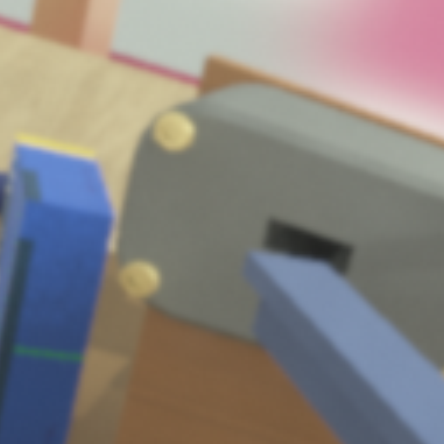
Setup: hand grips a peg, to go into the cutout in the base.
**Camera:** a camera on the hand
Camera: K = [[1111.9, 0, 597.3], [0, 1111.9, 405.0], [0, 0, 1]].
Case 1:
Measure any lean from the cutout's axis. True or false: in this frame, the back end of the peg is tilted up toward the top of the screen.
False

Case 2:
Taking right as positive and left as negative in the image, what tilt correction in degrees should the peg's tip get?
31.5°
